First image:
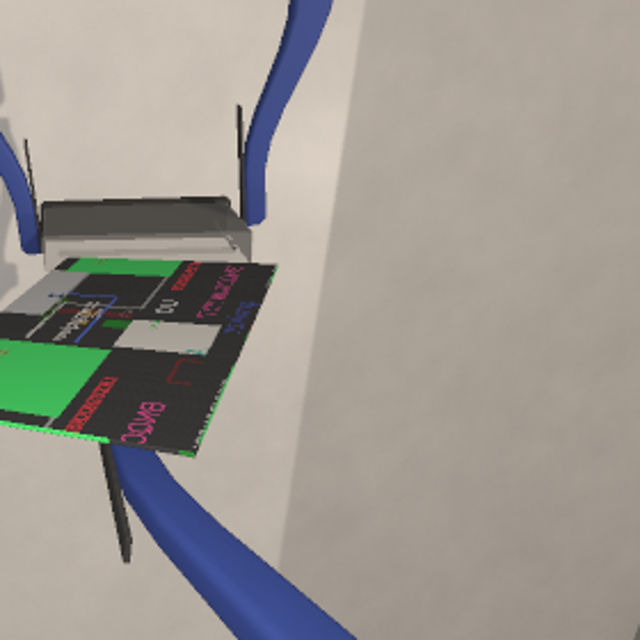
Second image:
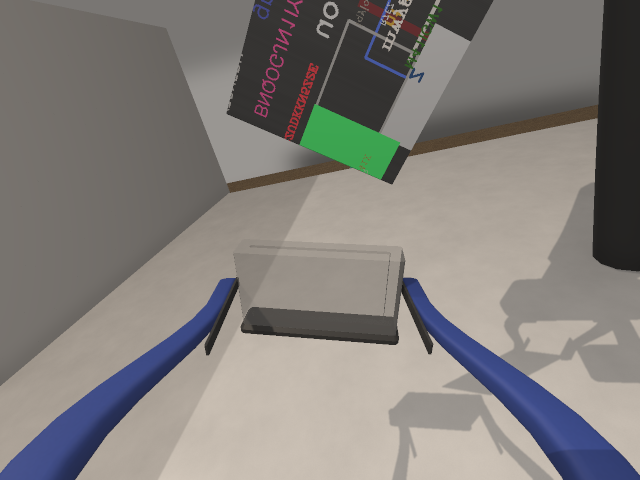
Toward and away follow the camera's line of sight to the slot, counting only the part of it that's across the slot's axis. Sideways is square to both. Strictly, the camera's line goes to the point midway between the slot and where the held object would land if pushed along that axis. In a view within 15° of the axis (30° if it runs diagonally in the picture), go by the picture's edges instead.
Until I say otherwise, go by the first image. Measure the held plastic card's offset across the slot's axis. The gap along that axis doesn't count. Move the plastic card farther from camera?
Yes
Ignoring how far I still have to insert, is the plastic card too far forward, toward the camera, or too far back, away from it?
It's too far forward.
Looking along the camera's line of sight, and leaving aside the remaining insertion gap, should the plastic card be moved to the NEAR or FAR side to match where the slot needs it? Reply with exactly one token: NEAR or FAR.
FAR
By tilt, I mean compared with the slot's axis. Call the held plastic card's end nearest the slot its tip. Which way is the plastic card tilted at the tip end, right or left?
Right
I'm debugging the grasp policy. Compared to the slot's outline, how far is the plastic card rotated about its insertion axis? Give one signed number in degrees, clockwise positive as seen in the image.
-4°
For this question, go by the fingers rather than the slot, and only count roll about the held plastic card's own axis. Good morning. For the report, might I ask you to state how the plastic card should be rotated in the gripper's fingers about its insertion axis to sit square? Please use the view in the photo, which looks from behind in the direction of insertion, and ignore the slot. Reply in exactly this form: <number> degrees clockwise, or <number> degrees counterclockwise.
8 degrees clockwise
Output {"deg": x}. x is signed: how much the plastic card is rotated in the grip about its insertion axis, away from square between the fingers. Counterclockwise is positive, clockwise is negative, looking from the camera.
{"deg": 8}
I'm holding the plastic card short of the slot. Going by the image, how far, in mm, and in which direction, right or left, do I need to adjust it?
4.2 mm, left
